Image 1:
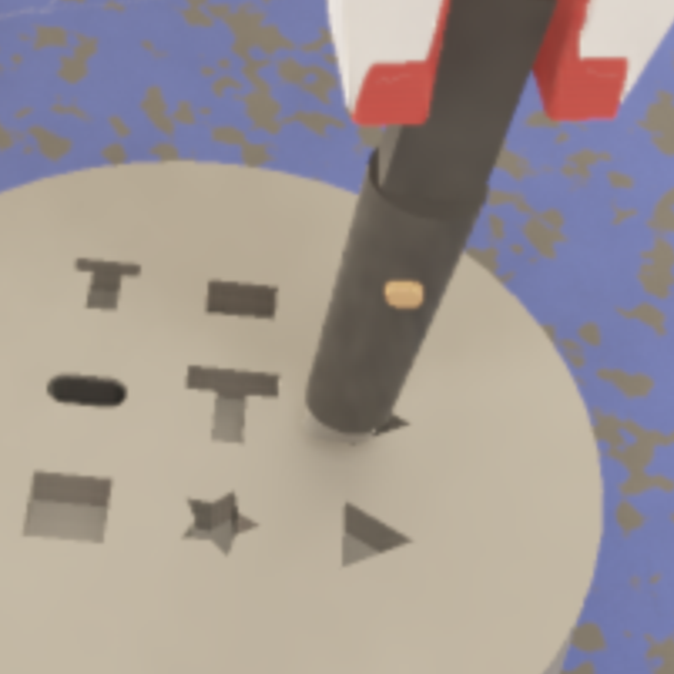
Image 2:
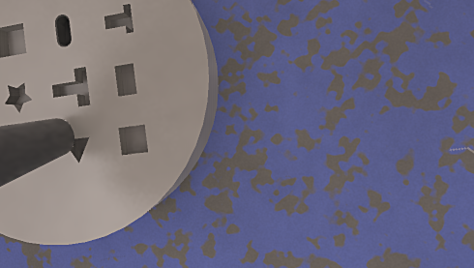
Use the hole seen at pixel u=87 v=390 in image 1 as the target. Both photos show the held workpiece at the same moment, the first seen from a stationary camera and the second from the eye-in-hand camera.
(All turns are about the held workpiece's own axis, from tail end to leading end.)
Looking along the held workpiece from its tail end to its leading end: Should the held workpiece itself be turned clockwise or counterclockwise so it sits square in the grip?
counterclockwise

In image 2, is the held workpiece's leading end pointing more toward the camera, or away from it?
away
